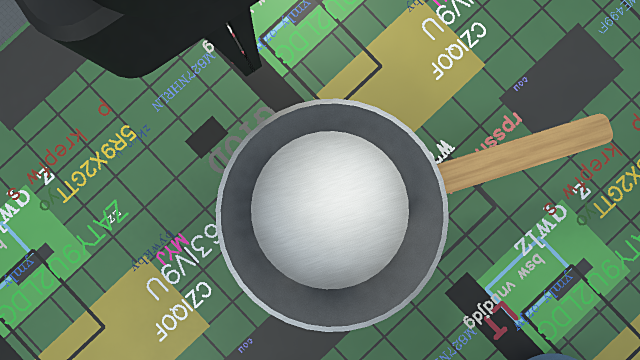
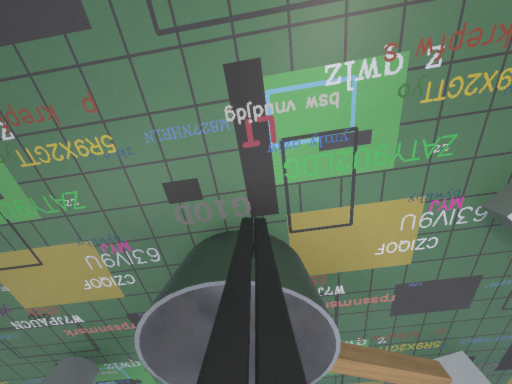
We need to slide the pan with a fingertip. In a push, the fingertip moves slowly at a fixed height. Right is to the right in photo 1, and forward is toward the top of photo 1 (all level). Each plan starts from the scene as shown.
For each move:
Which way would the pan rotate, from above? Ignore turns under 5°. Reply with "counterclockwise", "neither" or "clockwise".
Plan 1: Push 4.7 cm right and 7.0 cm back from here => neither
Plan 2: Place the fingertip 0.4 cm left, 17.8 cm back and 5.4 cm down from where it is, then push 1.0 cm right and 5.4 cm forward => clockwise
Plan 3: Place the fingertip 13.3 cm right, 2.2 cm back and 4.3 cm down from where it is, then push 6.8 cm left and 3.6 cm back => counterclockwise
